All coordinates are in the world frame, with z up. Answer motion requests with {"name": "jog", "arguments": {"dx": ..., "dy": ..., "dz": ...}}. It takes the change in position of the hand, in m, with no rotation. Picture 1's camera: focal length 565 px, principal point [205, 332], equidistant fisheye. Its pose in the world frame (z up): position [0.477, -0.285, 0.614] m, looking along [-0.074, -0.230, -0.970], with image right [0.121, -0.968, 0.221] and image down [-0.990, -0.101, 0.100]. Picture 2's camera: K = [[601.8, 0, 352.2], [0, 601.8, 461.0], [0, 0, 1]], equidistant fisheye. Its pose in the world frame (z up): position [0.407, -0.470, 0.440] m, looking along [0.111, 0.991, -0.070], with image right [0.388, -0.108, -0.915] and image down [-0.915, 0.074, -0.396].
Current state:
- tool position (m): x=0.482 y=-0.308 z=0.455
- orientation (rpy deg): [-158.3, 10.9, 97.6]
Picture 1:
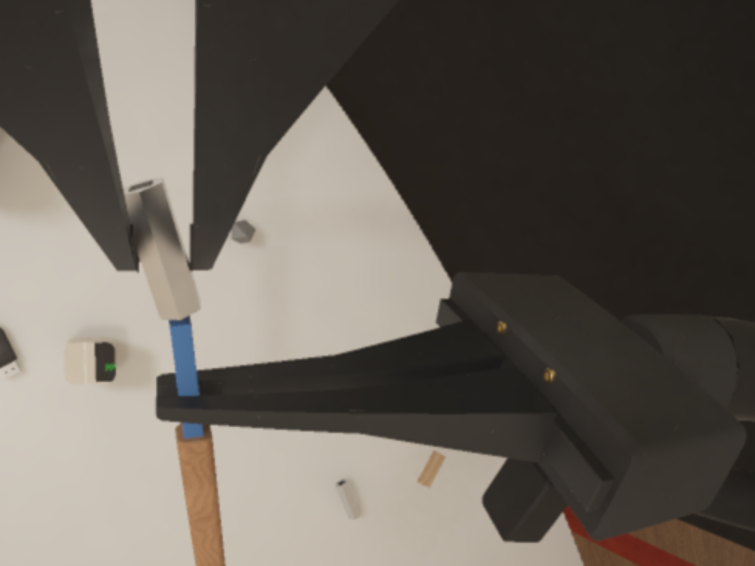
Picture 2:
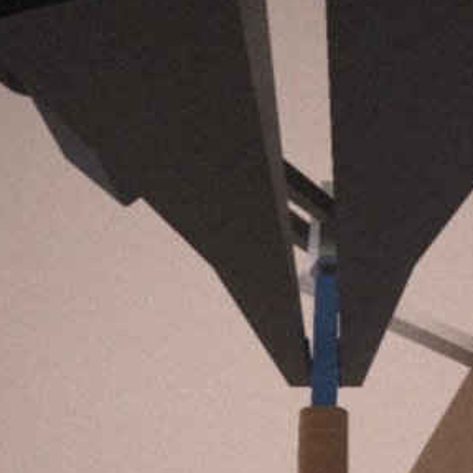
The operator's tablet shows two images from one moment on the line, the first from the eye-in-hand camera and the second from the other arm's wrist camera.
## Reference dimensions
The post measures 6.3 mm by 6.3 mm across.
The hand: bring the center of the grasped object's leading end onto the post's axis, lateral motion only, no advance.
{"name": "jog", "arguments": {"dx": -0.001, "dy": 0.001, "dz": 0.001}}
